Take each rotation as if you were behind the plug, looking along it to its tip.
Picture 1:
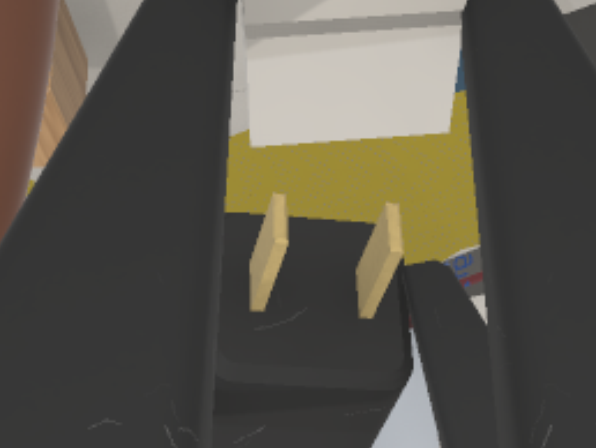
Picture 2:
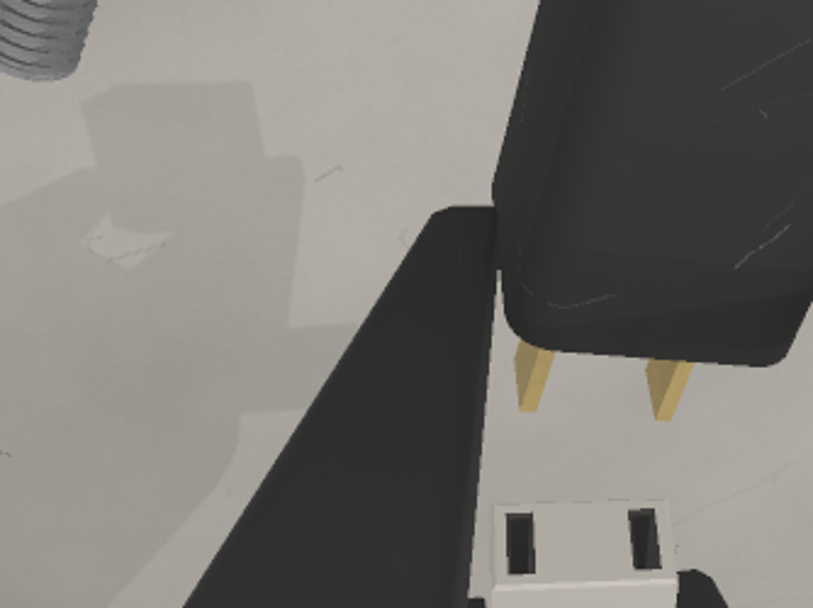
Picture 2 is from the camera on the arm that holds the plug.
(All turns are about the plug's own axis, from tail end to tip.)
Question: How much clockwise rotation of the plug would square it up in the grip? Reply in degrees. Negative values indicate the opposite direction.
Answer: 8

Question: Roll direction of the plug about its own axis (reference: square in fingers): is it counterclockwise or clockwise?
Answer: counterclockwise

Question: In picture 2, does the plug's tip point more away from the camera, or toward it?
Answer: away
